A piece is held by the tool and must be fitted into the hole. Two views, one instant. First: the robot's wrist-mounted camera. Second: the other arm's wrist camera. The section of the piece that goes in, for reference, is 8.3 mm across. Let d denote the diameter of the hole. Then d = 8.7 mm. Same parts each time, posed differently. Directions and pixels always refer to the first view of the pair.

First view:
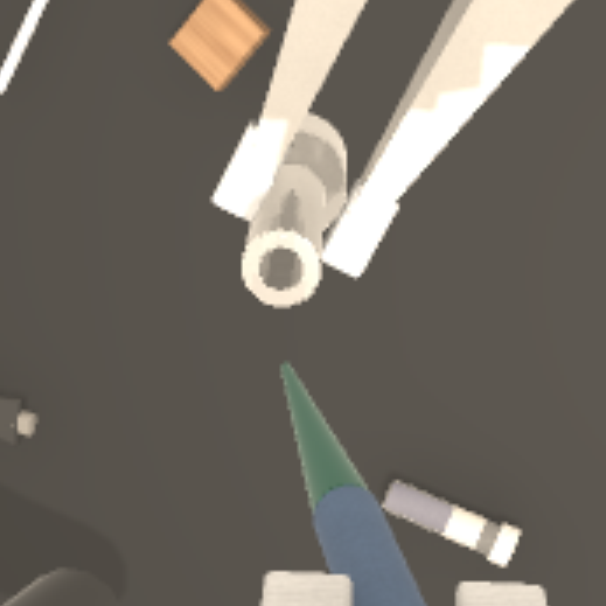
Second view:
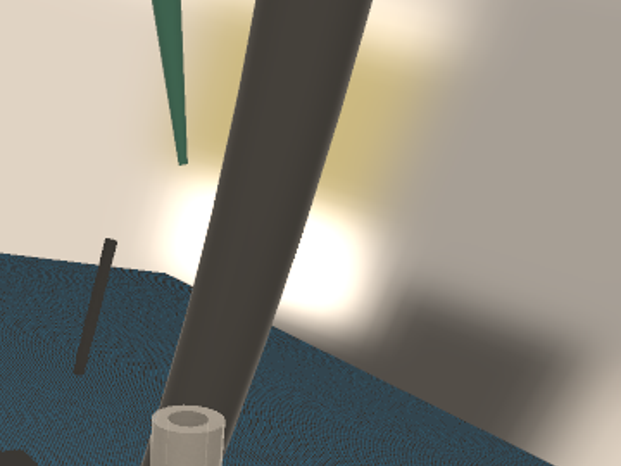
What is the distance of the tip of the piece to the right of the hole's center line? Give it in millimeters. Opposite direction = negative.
+3
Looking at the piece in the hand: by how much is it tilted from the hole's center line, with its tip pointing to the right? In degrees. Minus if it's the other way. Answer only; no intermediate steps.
-10
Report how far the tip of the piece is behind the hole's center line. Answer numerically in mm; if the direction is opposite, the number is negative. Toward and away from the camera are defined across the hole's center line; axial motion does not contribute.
+1
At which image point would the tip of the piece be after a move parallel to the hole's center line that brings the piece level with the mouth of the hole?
(296, 274)
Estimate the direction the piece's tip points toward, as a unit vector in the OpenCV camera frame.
[-0.15, -0.44, 0.89]

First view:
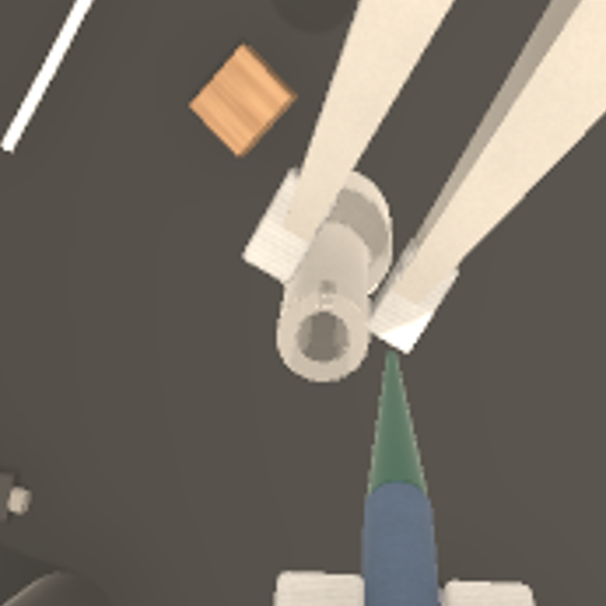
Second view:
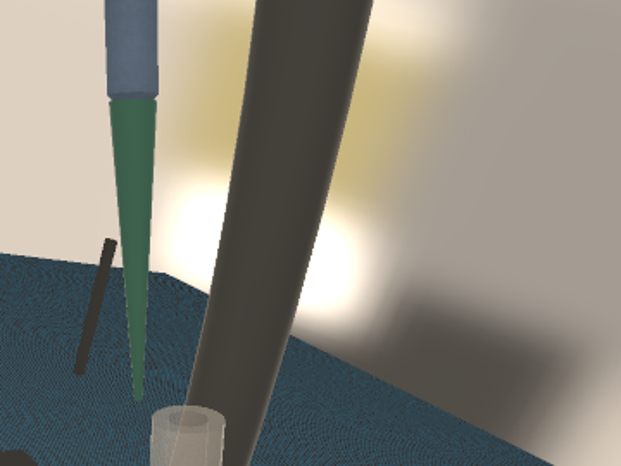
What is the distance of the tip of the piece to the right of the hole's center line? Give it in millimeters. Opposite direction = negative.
+11
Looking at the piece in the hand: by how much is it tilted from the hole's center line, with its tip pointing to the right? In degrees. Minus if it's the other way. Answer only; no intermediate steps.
0
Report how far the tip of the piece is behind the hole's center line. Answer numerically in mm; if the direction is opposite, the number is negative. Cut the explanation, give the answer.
+1
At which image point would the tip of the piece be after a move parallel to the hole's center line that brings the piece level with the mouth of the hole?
(390, 345)
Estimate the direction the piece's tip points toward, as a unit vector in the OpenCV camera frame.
[0.05, -0.46, 0.89]

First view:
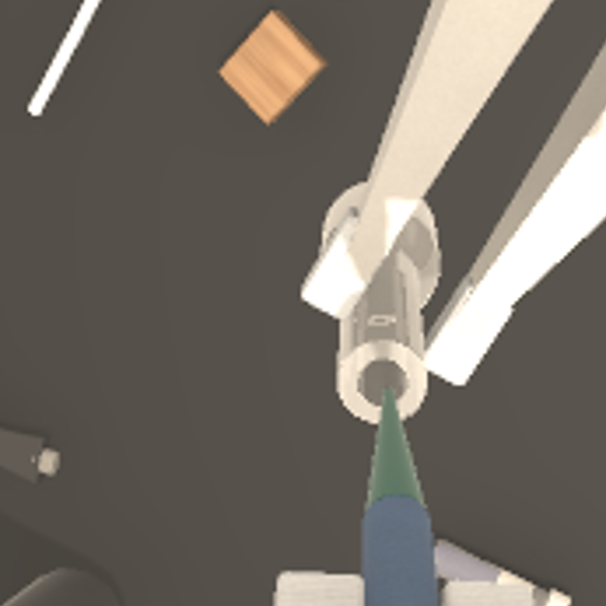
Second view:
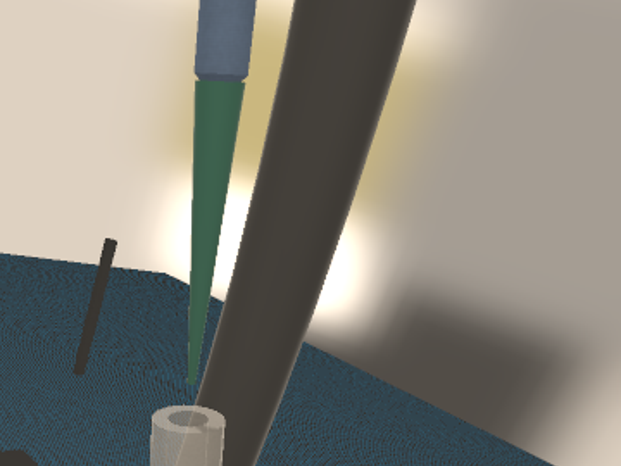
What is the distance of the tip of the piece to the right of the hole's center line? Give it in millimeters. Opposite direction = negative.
+1
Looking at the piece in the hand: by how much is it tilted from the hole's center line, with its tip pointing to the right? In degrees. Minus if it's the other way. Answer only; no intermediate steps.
0
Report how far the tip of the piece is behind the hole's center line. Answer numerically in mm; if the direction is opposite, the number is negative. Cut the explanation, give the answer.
-2
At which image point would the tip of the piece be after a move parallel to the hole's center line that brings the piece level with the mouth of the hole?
(387, 372)
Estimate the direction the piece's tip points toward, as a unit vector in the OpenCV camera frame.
[0.05, -0.39, 0.92]

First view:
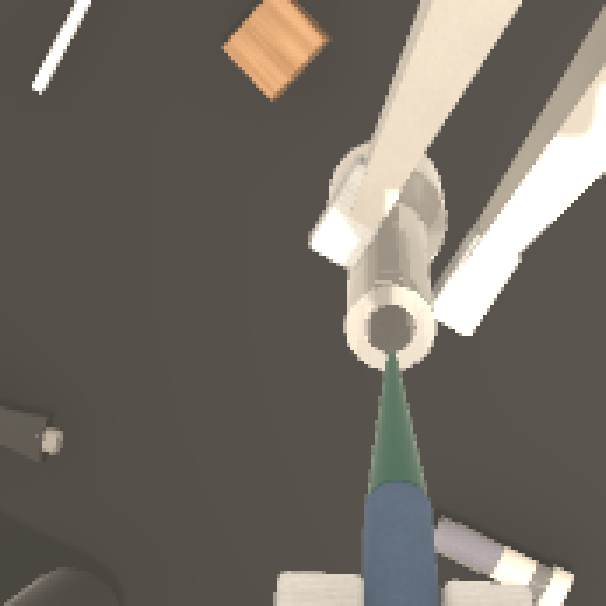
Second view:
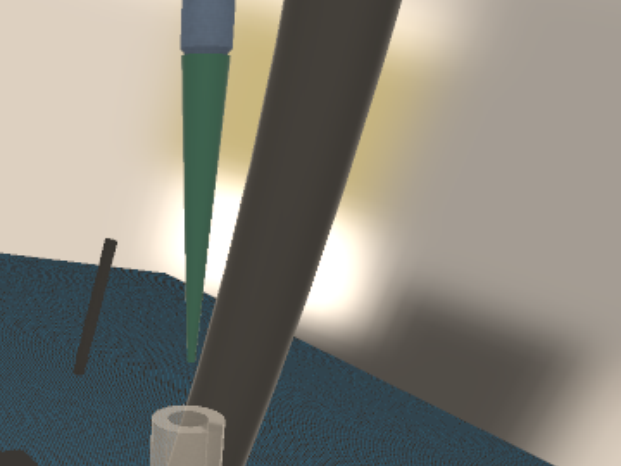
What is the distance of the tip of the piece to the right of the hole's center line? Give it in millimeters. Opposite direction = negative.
0
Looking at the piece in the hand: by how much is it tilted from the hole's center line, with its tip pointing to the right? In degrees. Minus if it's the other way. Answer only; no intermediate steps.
0
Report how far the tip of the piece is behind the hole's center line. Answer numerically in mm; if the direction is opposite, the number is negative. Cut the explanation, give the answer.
0
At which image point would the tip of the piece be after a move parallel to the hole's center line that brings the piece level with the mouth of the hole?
(390, 328)
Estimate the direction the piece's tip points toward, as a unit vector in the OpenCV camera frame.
[0.05, -0.46, 0.89]

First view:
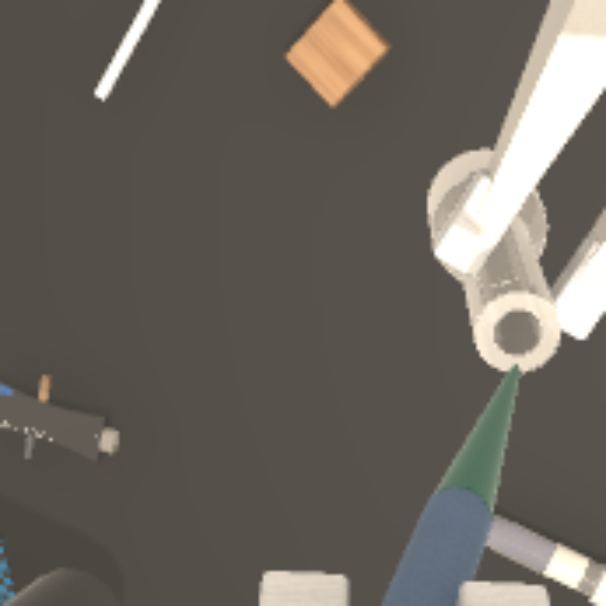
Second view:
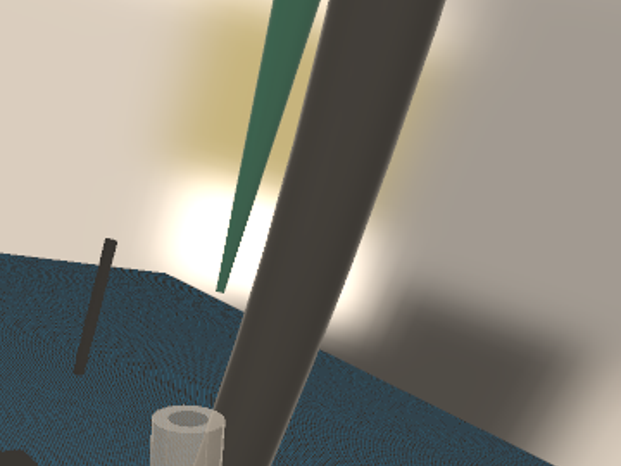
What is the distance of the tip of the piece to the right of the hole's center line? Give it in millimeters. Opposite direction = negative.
-2
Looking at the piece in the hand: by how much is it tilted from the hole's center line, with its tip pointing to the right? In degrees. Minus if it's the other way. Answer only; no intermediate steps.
+12
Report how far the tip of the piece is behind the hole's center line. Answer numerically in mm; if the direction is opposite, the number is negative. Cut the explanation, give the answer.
-5
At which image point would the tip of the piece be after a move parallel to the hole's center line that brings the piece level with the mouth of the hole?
(501, 312)
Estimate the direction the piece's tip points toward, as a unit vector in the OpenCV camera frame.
[0.28, -0.43, 0.86]
